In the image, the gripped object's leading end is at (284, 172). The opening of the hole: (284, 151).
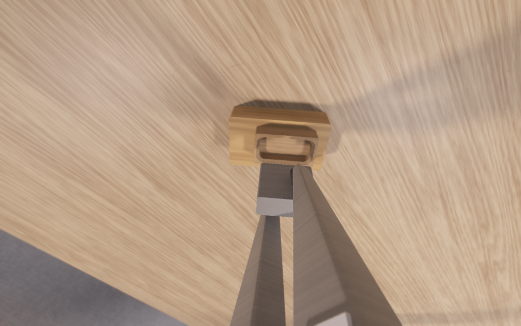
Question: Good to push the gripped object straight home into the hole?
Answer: Yes. It's lined up and straight, so push it straight in.
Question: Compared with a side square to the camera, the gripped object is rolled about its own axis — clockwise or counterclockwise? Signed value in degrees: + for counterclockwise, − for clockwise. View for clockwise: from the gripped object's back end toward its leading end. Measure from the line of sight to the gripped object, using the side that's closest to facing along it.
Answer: -8.0
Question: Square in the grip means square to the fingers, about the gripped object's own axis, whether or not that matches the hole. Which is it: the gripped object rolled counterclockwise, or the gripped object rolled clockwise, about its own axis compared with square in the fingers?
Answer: counterclockwise
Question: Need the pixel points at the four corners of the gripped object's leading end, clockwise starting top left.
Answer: (260, 162), (312, 166), (308, 183), (259, 179)
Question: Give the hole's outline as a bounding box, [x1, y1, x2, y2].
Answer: [258, 138, 313, 163]
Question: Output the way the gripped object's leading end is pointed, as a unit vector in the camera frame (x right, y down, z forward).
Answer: [0.07, -0.58, 0.81]
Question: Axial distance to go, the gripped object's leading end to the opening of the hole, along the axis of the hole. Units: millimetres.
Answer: 23.2 mm
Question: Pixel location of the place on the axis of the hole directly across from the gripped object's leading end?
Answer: (285, 171)
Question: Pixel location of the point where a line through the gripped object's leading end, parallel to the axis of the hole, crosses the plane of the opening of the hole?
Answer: (284, 152)
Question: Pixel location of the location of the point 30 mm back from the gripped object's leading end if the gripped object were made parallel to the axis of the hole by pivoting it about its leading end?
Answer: (286, 208)
